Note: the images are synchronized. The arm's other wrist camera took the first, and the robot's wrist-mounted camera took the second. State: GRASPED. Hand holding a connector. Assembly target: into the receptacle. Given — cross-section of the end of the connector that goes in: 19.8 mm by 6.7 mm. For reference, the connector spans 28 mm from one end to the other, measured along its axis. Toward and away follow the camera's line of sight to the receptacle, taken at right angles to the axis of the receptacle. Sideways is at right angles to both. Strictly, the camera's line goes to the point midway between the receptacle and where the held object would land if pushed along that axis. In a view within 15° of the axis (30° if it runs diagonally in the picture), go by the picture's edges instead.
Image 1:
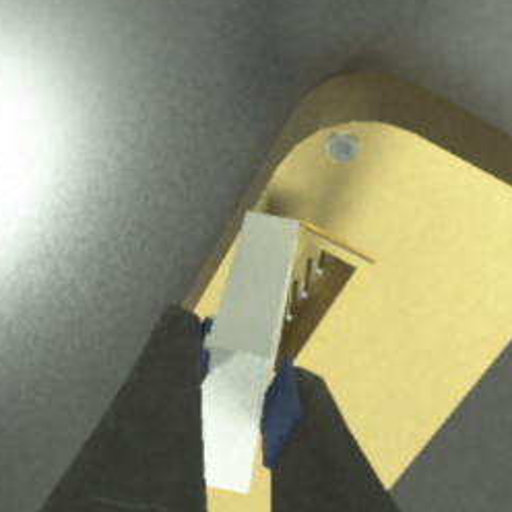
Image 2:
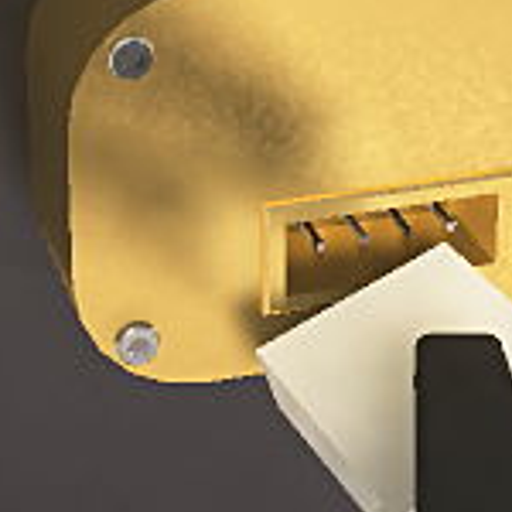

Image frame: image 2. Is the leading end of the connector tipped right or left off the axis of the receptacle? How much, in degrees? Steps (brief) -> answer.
Leading end at (360, 322)
10 mm back along its center line: (412, 376)
If it were straight, that would be at (400, 380)
The difference has a component of 11.7 px right
At about 11.72 px/mm, that's 11.7 / 11.72 = 1.0 mm
Its rear end leans asin(1.0 / 10) = 6° that way, so its leading end points left
Final answer: left, 6 deg
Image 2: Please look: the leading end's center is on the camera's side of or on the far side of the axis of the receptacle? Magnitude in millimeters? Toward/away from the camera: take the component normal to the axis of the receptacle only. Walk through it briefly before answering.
Image 2: leading end at (360, 322), receptacle at (392, 244)
Image 1: leading end at (264, 277), receptacle at (295, 312)
Let g be the gap along the axis, d the offset away from image 2's camera, and s the offset to the right in image 2
s ≈ -6.4 mm
In image 2 it looks 3.8 mm out along the axis: 0.58 g + 0.82 d + 0.02 s = 3.8
In image 1 it looks -4.8 mm across the axis (right is positive): -0.98 d + 0.21 s = -4.8
Solving: g = 1.8 mm, d = 3.5 mm
Final answer: far side, 3.5 mm
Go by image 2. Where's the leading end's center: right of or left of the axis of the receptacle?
left
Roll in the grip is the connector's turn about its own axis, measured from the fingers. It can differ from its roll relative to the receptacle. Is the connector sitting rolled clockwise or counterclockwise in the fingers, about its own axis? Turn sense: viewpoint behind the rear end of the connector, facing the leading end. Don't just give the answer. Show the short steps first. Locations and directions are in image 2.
Across its leading end, its midline runs from (265, 377) to (453, 268)
Square in the fingers, that would run from (259, 345) to (458, 300)
So it's rolled about 20° counterclockwise
Final answer: counterclockwise
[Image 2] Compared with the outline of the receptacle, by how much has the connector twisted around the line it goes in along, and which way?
Anticlockwise, 20°.
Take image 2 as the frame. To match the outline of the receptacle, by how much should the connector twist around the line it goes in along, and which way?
Clockwise, 20°.
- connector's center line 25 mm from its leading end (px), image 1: (231, 405)
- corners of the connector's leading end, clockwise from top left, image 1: (247, 209), (300, 219), (279, 340), (230, 331)
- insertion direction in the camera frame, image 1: [0.14, -0.56, 0.81]
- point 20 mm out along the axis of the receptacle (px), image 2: (479, 358)
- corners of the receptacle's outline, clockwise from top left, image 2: (284, 224), (498, 192), (495, 263), (284, 297)
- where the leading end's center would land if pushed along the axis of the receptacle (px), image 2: (353, 312)
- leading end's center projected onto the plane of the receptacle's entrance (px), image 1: (265, 270)
